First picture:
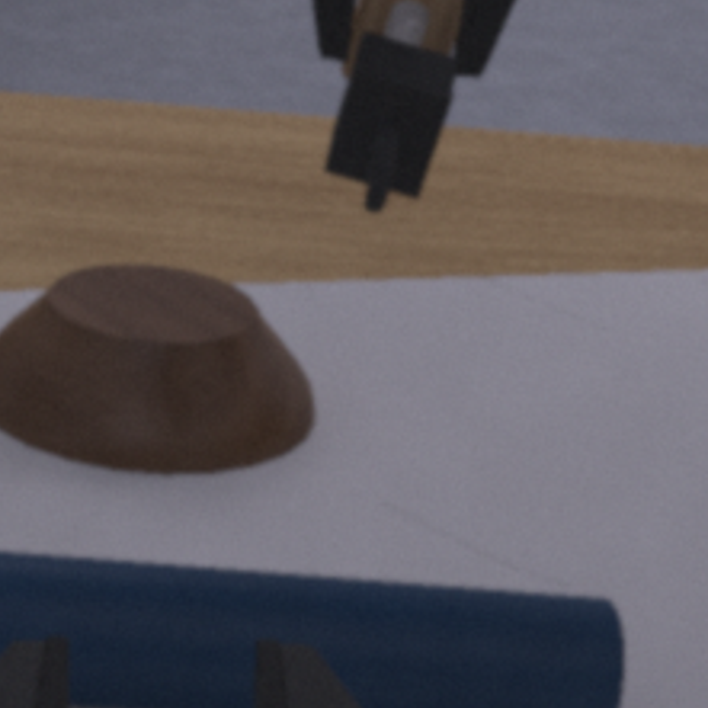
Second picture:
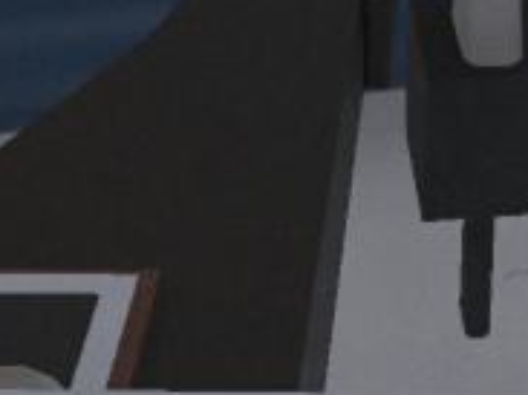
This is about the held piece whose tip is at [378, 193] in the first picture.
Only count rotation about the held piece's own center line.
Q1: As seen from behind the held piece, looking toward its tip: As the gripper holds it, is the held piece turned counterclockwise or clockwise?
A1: Counterclockwise
